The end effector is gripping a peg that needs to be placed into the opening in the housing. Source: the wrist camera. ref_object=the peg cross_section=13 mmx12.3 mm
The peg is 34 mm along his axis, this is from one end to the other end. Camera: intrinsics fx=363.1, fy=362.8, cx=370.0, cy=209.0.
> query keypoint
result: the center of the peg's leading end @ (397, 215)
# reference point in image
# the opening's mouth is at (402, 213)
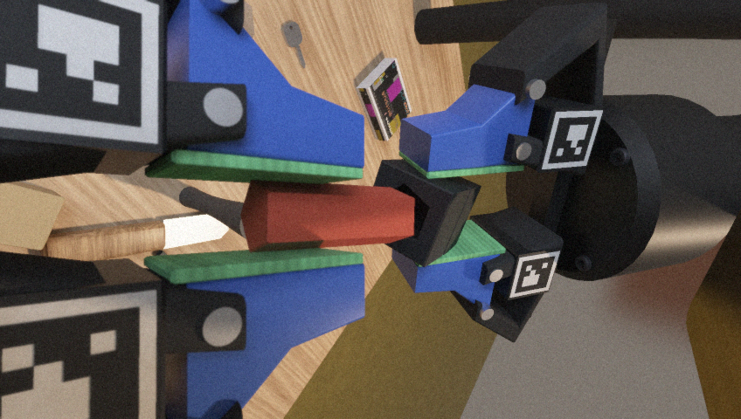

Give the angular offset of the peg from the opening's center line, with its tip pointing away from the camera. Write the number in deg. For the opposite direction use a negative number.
-14
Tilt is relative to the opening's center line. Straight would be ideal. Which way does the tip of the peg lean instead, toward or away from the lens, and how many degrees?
Toward the lens, 14°
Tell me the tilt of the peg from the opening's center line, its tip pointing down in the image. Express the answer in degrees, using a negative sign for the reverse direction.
12
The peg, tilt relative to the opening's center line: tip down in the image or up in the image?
down
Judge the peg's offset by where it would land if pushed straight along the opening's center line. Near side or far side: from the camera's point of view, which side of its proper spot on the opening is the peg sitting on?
Near side
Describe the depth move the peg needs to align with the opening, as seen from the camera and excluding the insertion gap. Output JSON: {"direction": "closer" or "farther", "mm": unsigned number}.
{"direction": "farther", "mm": 4.4}
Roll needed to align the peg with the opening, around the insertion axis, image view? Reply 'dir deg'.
cw 25
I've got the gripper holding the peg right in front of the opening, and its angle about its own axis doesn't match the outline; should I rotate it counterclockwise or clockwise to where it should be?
Rotate it 25° clockwise.
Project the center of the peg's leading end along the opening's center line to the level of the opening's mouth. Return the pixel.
(416, 209)
